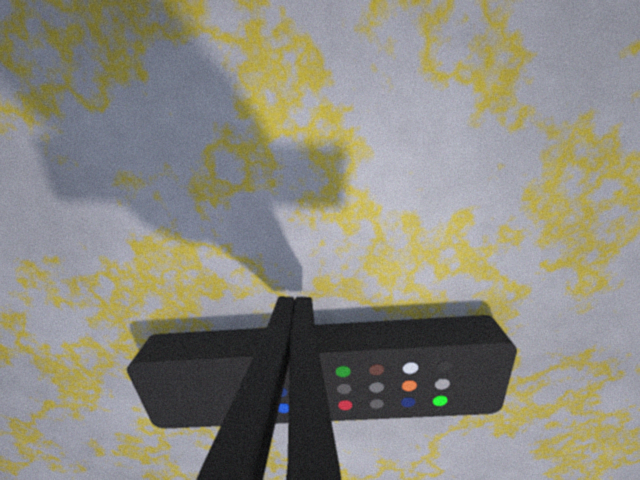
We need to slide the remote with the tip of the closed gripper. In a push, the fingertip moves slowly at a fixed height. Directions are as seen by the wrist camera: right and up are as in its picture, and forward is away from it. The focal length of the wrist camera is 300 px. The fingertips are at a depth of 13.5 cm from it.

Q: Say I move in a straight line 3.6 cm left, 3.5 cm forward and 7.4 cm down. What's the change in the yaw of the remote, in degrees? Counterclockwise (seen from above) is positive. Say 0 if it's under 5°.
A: 33
